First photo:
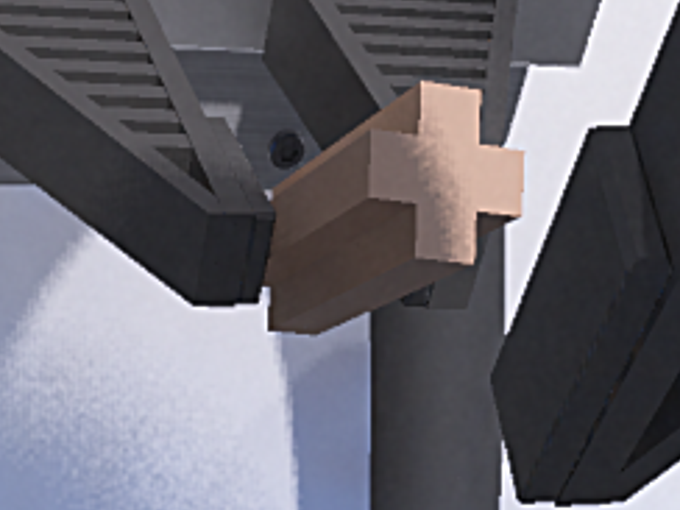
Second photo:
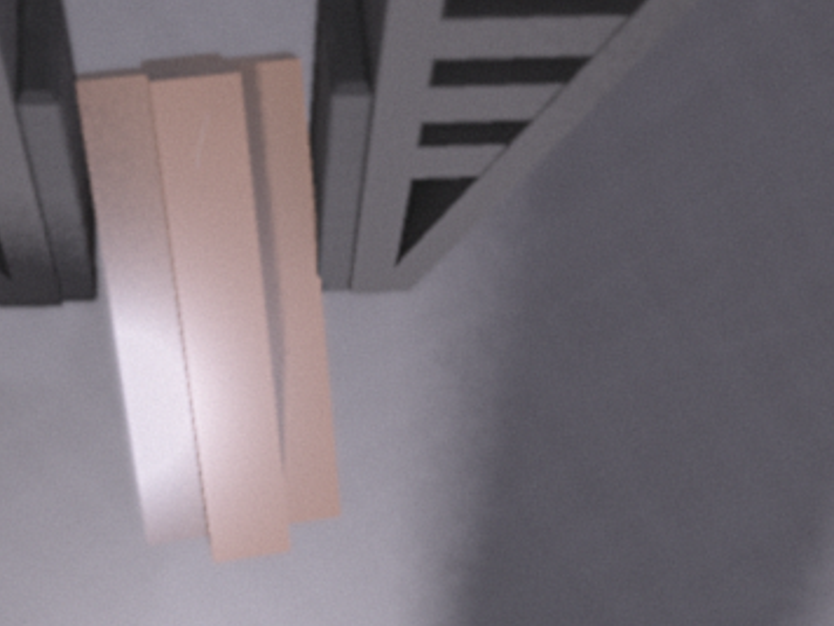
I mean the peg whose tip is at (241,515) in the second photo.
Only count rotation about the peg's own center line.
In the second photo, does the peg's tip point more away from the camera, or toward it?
away

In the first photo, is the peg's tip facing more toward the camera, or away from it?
toward

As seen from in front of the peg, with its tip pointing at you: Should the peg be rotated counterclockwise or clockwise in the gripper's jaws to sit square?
counterclockwise
